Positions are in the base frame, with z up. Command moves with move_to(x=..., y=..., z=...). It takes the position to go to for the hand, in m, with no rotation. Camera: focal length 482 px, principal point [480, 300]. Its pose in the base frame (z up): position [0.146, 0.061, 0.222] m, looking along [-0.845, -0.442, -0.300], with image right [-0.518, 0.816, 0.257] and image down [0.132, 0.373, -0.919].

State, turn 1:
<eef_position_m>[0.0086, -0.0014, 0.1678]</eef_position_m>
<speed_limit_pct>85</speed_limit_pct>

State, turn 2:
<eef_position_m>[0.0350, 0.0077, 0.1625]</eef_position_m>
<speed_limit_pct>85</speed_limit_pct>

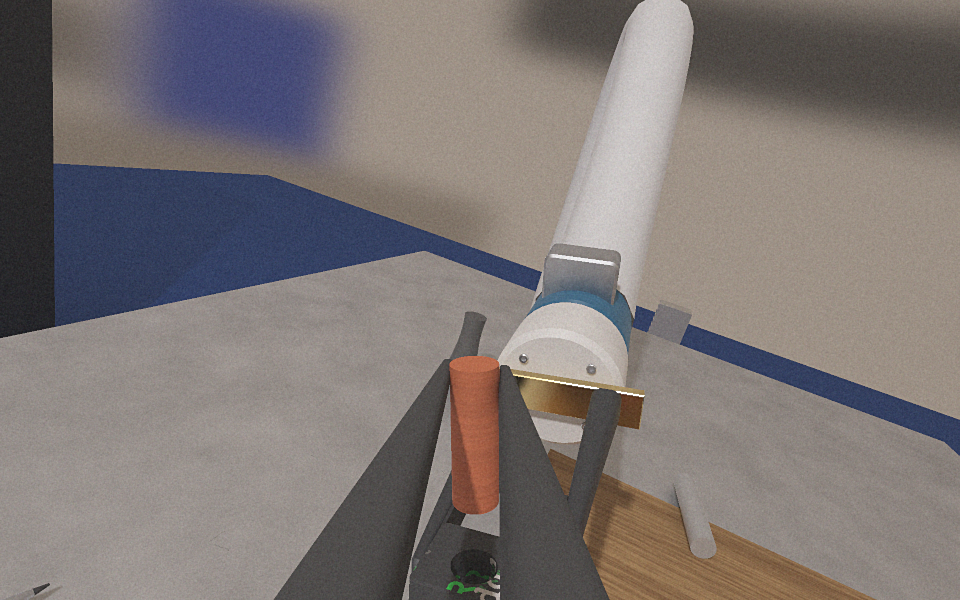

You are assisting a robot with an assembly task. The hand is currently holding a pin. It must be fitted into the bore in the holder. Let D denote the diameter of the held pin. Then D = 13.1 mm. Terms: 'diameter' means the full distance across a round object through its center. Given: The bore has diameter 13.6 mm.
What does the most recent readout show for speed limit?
85%
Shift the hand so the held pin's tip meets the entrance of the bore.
move_to(x=0.0361, y=0.0137, z=0.1438)
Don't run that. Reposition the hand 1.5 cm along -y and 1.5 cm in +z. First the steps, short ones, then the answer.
Now at [0.0350, 0.0077, 0.1625]
Move by [0.0000, -0.0150, 0.0150]
x: 0.0350 + 0.0000 = 0.0350
y: 0.0077 - 0.0150 = -0.0073
z: 0.1625 + 0.0150 = 0.1775
Answer: move_to(x=0.0350, y=-0.0073, z=0.1775)
